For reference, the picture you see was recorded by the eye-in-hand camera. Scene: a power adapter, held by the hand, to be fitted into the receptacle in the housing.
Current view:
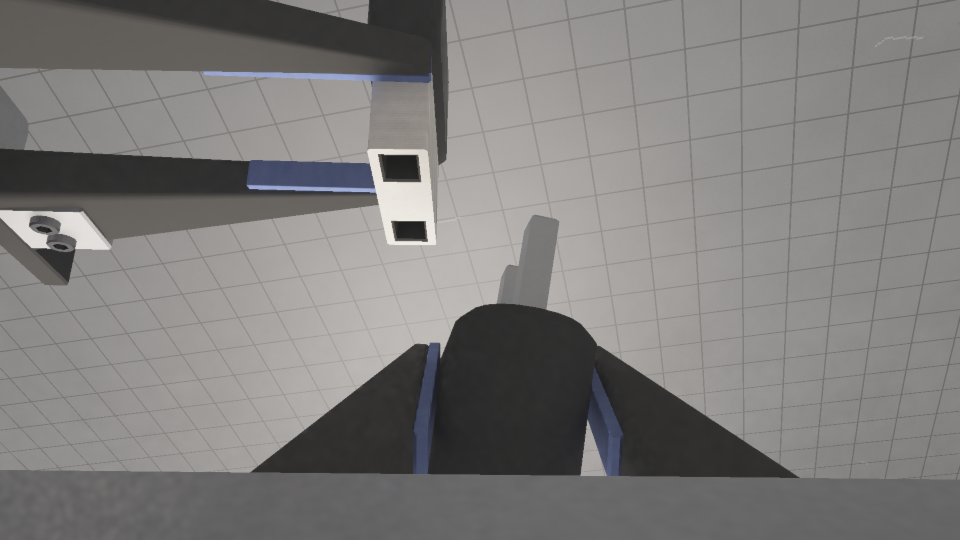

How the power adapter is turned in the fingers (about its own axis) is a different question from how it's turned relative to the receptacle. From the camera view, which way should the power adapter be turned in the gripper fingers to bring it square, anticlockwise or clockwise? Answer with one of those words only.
anticlockwise
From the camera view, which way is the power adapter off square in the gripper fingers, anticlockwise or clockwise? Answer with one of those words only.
clockwise
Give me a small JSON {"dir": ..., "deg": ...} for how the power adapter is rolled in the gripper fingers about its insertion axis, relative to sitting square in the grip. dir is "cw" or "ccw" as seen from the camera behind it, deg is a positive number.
{"dir": "cw", "deg": 7}
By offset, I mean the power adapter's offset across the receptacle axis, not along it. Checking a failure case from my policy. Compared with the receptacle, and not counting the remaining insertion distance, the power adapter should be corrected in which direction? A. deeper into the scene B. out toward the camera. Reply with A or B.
A
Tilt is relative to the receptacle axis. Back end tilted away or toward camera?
away
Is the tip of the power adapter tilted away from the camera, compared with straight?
No
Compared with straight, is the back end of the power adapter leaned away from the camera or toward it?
Away from the camera
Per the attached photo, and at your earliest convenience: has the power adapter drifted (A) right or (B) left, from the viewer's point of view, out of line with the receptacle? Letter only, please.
A
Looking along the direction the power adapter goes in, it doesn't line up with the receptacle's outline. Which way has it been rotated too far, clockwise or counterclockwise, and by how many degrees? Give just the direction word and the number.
clockwise 7
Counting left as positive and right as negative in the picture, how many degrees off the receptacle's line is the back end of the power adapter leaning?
9°
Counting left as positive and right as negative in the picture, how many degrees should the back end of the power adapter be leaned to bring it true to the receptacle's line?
-9°
